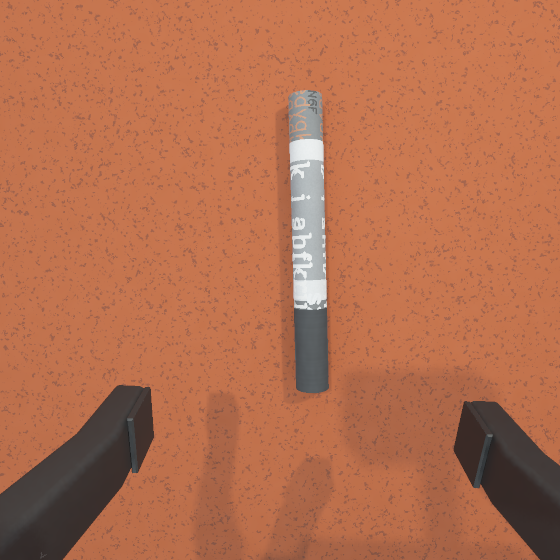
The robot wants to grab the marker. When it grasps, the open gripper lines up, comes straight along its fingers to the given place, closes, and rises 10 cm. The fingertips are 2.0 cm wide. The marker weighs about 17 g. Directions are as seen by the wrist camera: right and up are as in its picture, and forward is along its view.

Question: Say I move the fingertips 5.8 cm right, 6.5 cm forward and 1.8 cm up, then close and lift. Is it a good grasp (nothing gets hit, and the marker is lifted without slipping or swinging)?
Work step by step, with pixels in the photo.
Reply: Open fingertips: (313, 331) and (519, 340)
Their height above the table: 1.0 cm
Way in: a finger hits the marker at (311, 358).
Answer: No.

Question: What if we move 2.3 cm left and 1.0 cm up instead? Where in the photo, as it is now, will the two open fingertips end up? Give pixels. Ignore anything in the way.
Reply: (82, 380) and (387, 393)

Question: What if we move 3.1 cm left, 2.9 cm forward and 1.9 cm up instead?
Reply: (96, 340) and (347, 351)

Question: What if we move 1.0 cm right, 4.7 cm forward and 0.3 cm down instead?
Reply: (208, 384) and (435, 394)

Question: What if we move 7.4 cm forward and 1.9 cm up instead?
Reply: (197, 328) and (395, 336)

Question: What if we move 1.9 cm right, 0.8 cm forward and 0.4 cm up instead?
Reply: (215, 393) and (504, 406)

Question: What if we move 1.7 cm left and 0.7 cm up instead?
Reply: (101, 391) and (406, 404)
